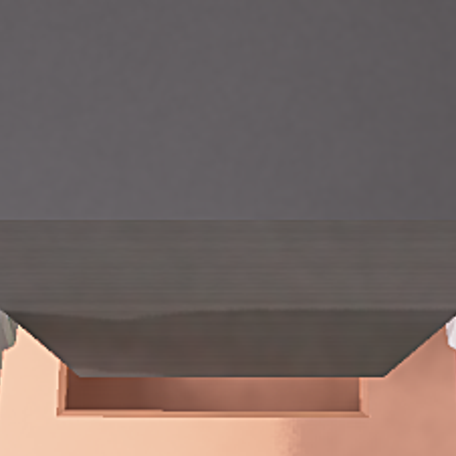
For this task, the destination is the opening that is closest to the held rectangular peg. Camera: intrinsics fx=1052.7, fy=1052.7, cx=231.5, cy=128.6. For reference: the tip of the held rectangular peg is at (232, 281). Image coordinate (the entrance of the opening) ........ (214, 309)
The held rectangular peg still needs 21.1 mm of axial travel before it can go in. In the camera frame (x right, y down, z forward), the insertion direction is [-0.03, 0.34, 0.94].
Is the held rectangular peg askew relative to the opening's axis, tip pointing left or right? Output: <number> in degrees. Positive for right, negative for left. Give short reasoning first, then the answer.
Tip at (232, 281)
50 mm back along its center line: (232, 175)
If it were straight, that would be at (247, 176)
The difference has a component of 15.1 px left
At about 10.49 px/mm, that's 15.1 / 10.49 = 1.4 mm
Its back end leans asin(1.4 / 50) = 2° that way, so its tip points right
So: 2

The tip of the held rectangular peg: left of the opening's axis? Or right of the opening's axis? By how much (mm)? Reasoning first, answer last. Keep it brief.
Tip at (232, 281), opening at (214, 309)
Gap along the axis ≈ 21.1 mm
Pushed straight in, it lands at (228, 307)
Its miss has a component of 13.8 px right
Scale that way ≈ 6.3 px/mm
Offset = 13.8 / 6.3 = 2.2 mm
So: right, 2.2 mm

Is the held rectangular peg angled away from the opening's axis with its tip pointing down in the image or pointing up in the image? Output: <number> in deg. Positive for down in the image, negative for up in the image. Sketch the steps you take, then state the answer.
Tip at (232, 281)
50 mm back along its center line: (232, 175)
If it were straight, that would be at (247, 176)
The difference has a component of 1.2 px up in the image
At about 10.05 px/mm, that's 1.2 / 10.05 = 0.1 mm
Its back end leans asin(0.1 / 50) = 0° that way
So: 0

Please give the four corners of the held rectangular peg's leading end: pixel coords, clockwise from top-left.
(88, 191), (375, 191), (384, 377), (79, 377)

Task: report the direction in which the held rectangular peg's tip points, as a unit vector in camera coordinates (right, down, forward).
[0.00, 0.34, 0.94]

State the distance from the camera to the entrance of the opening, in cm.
17.0 cm
